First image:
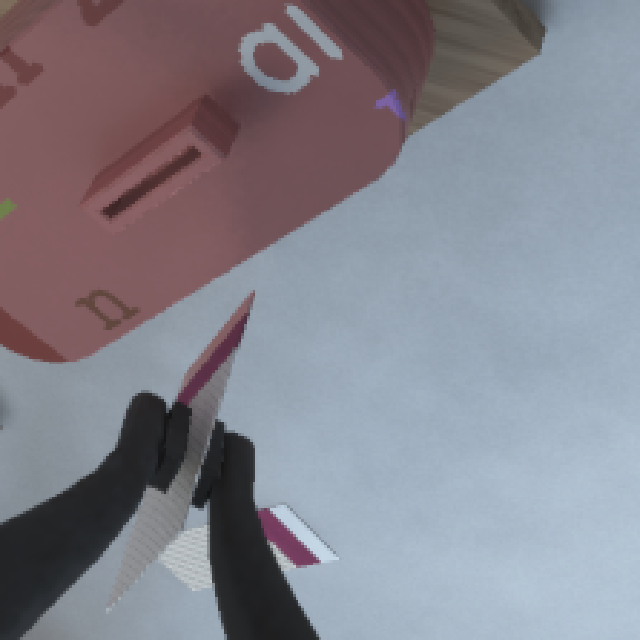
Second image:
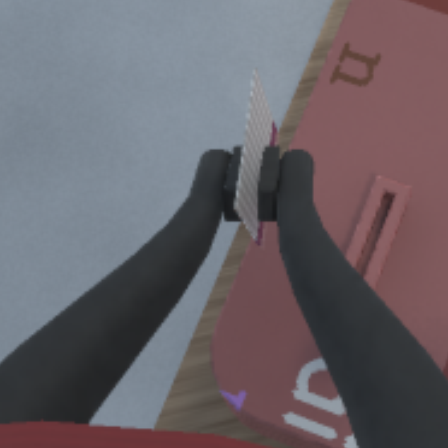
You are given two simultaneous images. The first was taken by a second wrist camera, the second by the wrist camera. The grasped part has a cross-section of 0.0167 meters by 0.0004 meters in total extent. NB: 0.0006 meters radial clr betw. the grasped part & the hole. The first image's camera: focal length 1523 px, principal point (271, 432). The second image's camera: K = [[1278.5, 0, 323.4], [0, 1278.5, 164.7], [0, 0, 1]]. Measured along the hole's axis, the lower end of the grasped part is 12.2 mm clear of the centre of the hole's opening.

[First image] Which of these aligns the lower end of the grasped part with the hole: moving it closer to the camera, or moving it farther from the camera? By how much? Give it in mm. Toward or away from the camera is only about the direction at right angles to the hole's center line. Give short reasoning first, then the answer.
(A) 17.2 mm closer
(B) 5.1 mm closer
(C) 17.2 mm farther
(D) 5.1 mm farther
The first image: leading end at (219, 334), hole at (149, 185)
The second image: leading end at (269, 191), hole at (369, 245)
Let g be the gap along the axis, d the offset away from the first image's camera, and s the offset to the right in the first image
s ≈ 14.5 mm
In the first image it looks 11.9 mm out along the axis: 0.72 g + 0.69 d - 0.04 s = 11.9
In the second image it looks 5.6 mm out along the axis: 0.27 g + 0.95 d - 0.18 s = 5.6
Solving: g = 12.4 mm, d = 5.1 mm
Final answer: B
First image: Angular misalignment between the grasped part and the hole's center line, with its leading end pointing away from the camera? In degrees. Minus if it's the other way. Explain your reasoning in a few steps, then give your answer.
If it were straight, the grasped part would be seen about 50° from end-on
It's seen about 43° from end-on
Its back end leans 50 - 43 = 7° closer to the camera, so its leading end points farther from the camera
Final answer: 7
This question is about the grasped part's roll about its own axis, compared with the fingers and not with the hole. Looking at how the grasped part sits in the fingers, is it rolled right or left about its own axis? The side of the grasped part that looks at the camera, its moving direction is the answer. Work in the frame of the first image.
Right
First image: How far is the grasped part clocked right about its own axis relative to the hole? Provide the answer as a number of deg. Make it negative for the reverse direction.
-14
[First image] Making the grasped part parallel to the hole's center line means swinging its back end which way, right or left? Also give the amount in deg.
Left, 2°
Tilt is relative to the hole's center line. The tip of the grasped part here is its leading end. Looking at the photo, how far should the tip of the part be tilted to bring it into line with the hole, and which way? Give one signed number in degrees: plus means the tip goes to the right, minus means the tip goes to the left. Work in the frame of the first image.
2°
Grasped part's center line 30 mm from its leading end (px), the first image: (158, 521)
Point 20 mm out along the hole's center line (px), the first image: (92, 303)
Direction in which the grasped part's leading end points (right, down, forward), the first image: [0.18, -0.69, 0.70]
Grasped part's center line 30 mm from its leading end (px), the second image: (250, 149)
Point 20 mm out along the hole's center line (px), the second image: (375, 206)
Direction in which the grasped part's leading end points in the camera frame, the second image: [0.03, 0.19, 0.98]
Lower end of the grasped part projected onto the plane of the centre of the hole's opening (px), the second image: (272, 216)
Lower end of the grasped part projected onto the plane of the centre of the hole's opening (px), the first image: (247, 263)
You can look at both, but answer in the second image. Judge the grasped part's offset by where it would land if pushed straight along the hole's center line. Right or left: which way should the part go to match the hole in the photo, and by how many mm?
Right, 14.8 mm
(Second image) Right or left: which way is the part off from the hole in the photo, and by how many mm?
Left, 14.8 mm
